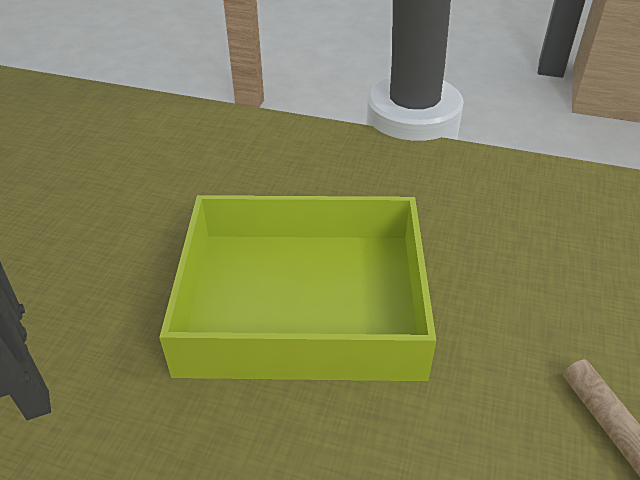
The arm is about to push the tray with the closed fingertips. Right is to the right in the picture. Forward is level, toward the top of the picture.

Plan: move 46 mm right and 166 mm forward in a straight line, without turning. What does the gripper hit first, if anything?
Nothing
